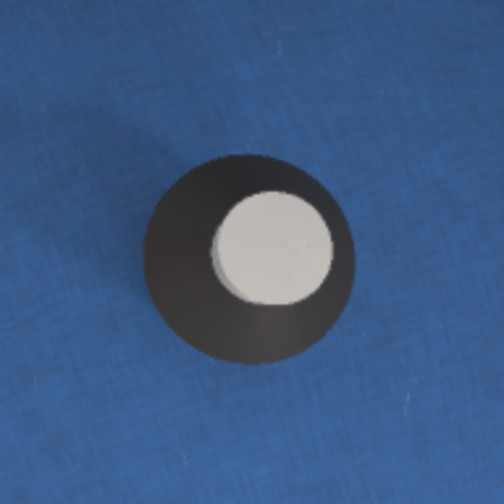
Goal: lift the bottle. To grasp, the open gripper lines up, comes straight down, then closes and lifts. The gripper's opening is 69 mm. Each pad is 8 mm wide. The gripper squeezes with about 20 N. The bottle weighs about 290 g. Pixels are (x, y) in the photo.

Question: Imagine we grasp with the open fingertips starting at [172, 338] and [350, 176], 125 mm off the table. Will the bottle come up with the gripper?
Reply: Yes.
